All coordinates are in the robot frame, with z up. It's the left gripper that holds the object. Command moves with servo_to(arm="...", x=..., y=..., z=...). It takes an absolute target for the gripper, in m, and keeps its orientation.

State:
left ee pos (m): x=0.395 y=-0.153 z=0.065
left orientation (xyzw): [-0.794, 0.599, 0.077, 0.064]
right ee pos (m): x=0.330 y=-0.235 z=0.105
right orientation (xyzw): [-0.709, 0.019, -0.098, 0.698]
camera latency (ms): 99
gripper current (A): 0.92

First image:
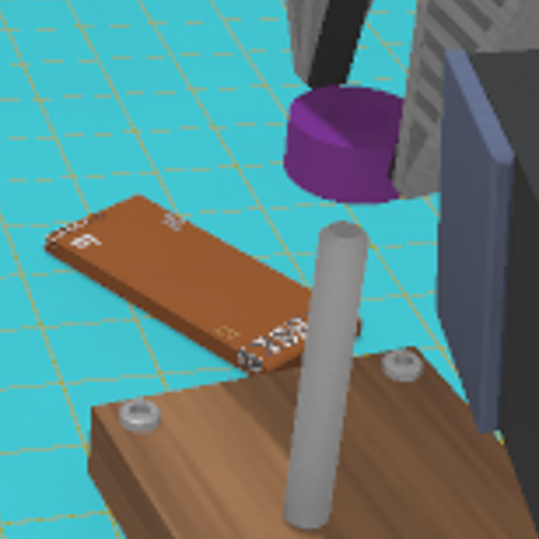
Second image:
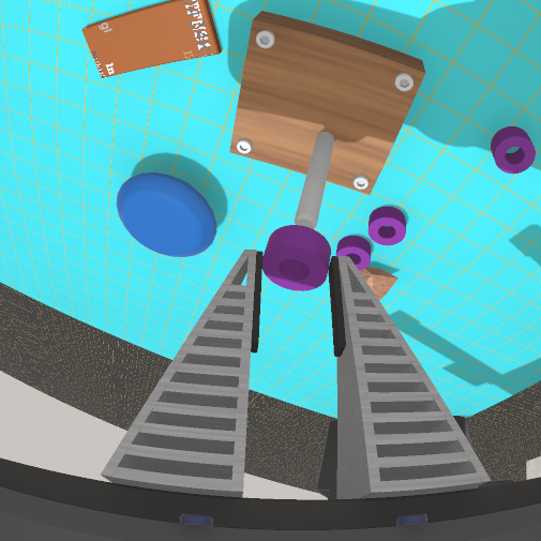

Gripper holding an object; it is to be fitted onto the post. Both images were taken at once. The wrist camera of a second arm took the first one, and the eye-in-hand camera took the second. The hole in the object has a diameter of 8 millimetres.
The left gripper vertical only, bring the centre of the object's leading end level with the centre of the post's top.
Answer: servo_to(arm="left", x=0.395, y=-0.153, z=0.056)
